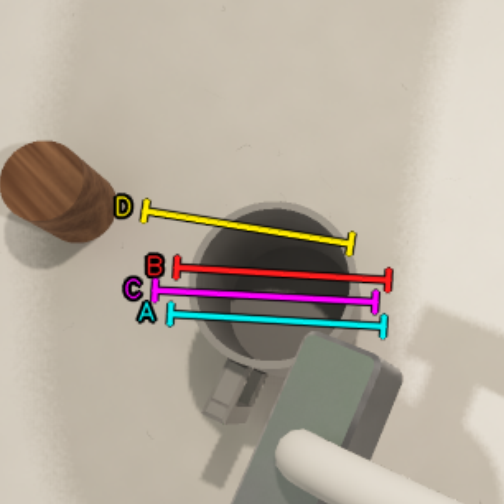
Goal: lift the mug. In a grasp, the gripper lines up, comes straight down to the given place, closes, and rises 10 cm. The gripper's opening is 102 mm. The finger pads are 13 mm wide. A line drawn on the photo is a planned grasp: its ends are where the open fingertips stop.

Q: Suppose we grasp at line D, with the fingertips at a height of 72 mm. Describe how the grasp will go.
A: A finger hits the mug on the way in.
